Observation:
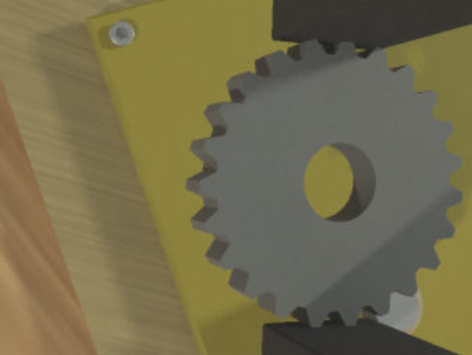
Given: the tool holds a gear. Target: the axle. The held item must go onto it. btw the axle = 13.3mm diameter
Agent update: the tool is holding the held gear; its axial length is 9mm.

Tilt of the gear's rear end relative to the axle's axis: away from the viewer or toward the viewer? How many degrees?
3° away

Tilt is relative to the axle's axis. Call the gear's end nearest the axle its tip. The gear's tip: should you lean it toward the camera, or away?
away

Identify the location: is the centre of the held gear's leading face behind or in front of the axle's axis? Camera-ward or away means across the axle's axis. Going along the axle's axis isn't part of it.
In front

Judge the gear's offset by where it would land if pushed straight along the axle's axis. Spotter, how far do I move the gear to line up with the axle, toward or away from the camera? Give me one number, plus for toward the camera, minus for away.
-20.5 mm

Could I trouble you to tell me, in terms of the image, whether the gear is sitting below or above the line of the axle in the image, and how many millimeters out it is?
Above, 22.1 mm

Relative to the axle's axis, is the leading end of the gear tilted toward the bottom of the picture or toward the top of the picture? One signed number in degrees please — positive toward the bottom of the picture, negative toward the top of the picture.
-3

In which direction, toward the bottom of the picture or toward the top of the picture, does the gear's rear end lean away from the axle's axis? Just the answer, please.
Down

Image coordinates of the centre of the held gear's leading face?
[319, 181]

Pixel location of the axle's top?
[397, 308]

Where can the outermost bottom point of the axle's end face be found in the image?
[395, 332]

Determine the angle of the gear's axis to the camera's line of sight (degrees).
24

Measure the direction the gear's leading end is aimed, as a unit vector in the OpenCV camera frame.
[-0.38, 0.01, 0.92]

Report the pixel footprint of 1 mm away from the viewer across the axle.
4.6

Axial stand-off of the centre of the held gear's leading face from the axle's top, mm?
5.0 mm

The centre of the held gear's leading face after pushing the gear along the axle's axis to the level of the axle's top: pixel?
[309, 182]
